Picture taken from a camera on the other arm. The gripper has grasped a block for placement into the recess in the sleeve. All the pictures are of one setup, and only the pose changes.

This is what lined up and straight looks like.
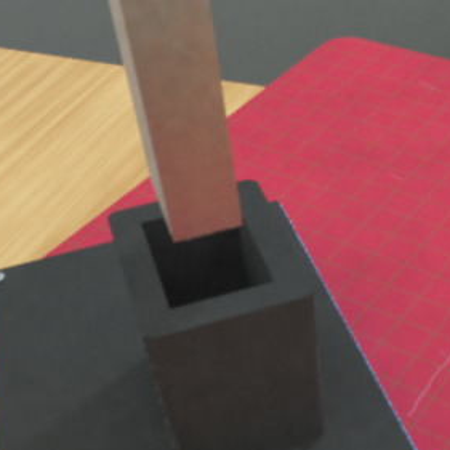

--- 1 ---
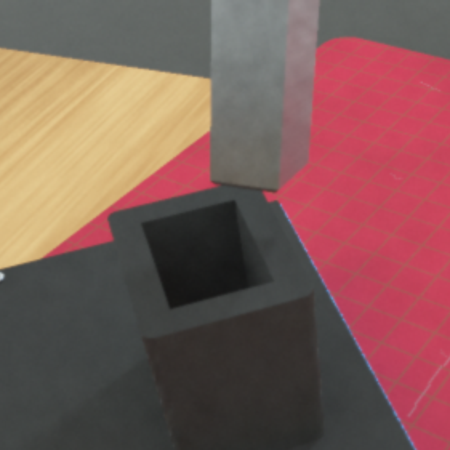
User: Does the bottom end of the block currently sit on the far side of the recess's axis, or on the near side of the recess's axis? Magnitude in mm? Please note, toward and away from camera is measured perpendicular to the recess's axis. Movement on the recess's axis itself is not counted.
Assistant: 0.8 mm to the far side
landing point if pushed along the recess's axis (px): (269,239)
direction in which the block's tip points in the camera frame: [-0.07, 0.88, 0.47]
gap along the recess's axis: 15.5 mm

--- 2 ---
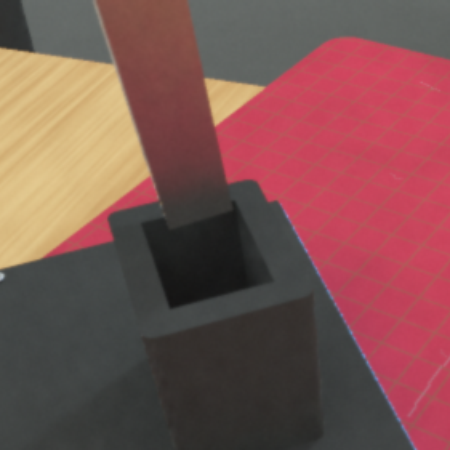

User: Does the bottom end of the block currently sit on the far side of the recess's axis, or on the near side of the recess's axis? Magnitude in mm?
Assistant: 10.6 mm to the far side
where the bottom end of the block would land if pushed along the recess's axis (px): (195,221)
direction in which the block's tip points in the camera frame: [0.07, 0.52, 0.85]
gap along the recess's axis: 9.2 mm
